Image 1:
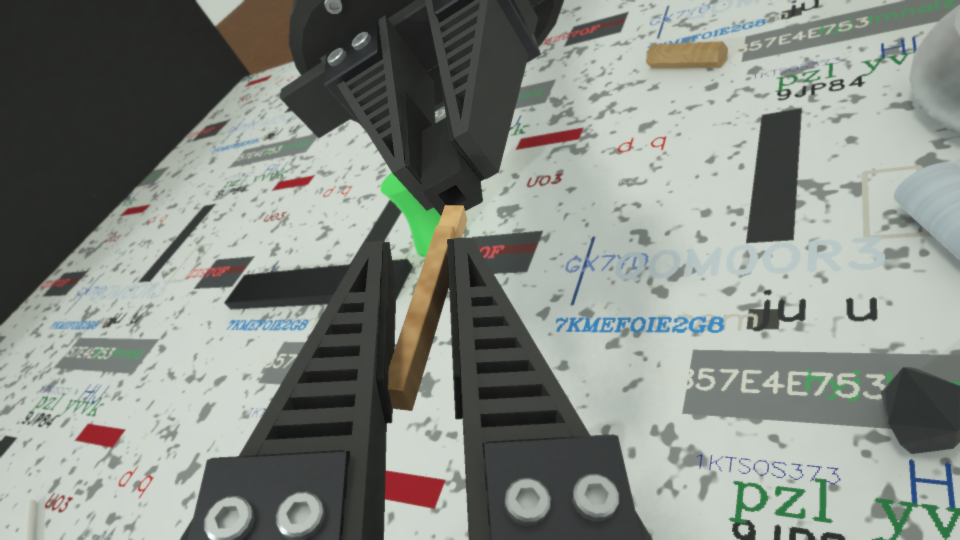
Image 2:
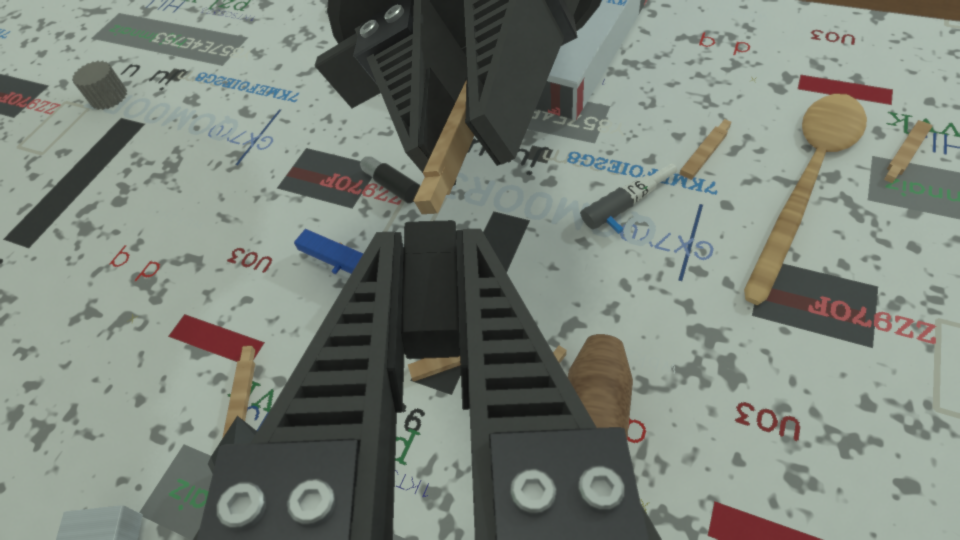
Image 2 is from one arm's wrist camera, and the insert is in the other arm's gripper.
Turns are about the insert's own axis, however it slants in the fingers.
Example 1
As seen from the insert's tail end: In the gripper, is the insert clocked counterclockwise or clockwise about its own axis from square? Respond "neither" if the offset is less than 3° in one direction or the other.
counterclockwise
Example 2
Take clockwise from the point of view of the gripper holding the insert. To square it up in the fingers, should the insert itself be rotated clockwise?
yes
